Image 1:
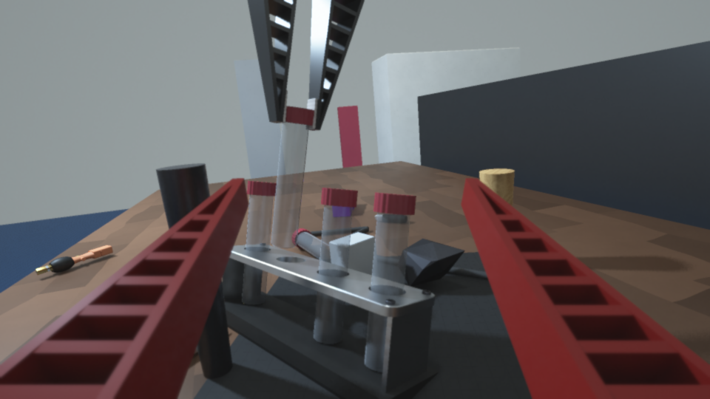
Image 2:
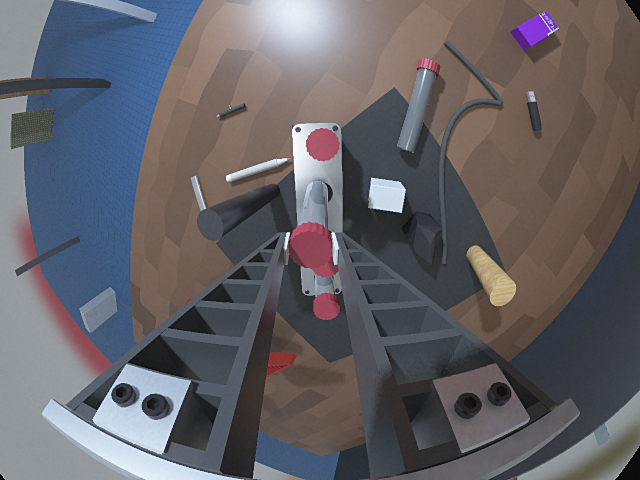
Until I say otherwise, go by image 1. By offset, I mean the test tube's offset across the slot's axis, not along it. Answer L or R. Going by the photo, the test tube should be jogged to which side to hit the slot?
R
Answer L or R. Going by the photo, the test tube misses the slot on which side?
L
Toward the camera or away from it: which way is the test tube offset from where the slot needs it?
Away
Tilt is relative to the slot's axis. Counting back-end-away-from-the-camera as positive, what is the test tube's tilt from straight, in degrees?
-8 degrees
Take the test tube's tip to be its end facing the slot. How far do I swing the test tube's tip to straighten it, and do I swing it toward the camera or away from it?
8°, toward the camera
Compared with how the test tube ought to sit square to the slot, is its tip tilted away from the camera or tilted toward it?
Away from the camera
